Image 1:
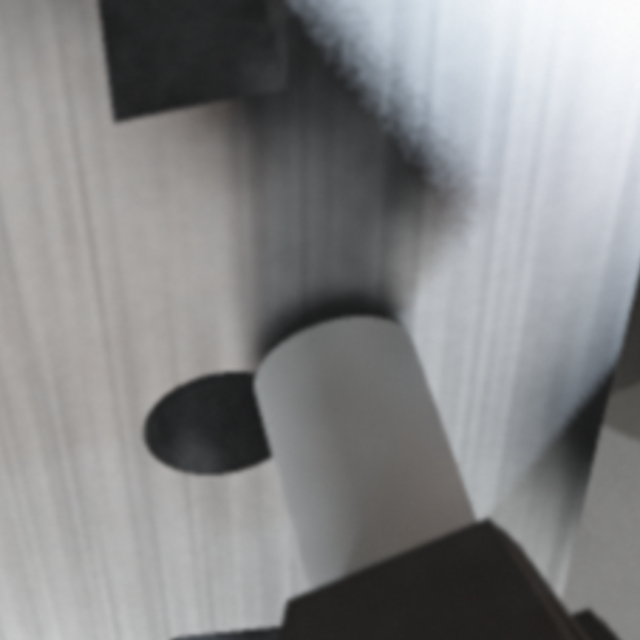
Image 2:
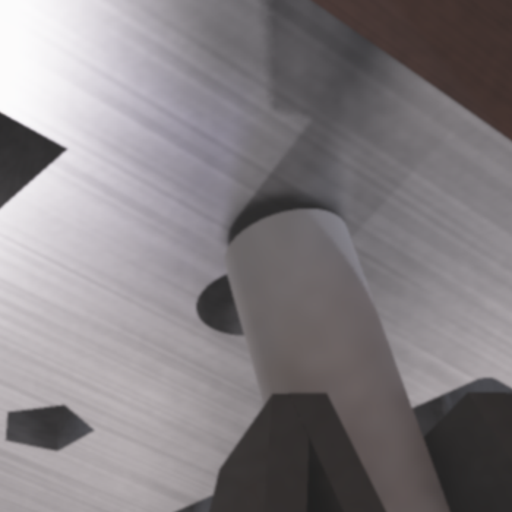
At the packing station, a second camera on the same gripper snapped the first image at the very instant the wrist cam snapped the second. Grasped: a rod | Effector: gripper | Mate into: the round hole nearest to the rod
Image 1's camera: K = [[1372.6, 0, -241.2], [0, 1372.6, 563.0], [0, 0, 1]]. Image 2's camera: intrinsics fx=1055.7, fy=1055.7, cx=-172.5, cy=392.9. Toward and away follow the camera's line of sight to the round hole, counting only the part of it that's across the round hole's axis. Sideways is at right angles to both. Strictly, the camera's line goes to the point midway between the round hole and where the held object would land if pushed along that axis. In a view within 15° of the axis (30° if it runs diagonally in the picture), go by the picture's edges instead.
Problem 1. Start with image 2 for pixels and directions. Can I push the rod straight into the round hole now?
Not yet. Swing the rod's rear end 7° to the left and 3° toward the viewer, pivoting on its leading end. Shift the rod 2.8 mm to the left and 7.7 mm away from the viewer. Then guide it straight in.
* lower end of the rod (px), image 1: (333, 369)
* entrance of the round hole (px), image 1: (221, 425)
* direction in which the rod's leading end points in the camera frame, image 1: [-0.02, -0.85, 0.53]
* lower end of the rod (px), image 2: (284, 248)
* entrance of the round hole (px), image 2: (256, 302)
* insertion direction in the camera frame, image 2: [0.11, -0.84, 0.53]
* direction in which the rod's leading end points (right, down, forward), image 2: [-0.02, -0.85, 0.53]
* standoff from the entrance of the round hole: 0.8 mm
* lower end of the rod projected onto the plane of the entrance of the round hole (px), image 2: (283, 241)
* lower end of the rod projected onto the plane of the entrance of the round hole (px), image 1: (331, 360)

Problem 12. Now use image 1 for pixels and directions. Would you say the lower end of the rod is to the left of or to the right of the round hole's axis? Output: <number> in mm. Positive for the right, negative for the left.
7.3
